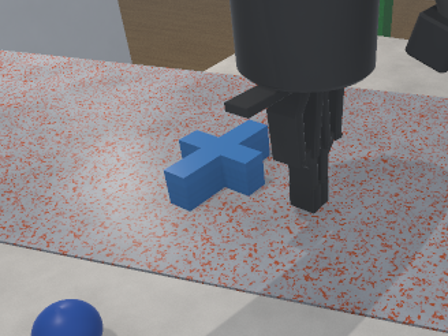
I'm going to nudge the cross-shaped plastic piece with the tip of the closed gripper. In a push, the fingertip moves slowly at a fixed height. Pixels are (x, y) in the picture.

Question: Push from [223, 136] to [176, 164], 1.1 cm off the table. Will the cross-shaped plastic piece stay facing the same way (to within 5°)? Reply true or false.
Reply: false
